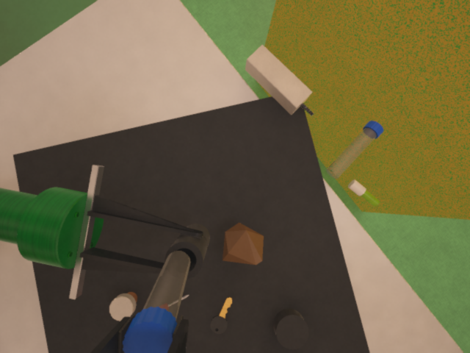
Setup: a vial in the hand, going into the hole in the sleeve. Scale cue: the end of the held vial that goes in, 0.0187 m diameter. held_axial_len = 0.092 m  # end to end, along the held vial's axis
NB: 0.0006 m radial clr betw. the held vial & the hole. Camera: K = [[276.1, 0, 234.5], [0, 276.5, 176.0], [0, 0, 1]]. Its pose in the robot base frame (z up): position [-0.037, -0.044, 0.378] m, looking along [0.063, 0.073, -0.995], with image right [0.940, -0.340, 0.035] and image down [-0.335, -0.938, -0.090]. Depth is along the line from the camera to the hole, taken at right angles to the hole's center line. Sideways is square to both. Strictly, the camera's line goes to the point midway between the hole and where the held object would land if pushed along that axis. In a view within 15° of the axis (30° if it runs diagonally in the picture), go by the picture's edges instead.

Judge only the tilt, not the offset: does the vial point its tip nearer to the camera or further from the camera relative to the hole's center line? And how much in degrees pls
nearer, 3°

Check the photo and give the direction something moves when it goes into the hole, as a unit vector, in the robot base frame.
[0.06, 0.10, -0.99]

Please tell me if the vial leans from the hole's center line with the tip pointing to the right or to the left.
left

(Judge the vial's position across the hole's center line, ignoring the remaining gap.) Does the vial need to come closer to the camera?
Yes.

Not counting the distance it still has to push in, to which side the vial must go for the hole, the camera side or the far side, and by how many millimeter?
To the camera side, 2 mm.

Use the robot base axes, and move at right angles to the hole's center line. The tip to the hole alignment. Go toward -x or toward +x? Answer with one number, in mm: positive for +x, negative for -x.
4

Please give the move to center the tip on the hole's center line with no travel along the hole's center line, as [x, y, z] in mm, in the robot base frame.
[3.5, -1.3, 0.1]

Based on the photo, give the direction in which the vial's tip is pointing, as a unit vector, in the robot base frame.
[0.05, 0.19, -0.98]
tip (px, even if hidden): (178,261)
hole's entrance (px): (183,260)
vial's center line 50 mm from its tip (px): (166,296)
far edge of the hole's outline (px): (177,271)
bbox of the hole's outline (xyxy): [171, 248, 196, 273]
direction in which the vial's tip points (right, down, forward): [-0.05, -0.11, 0.99]
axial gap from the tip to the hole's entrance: 2 mm
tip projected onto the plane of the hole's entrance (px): (179,260)
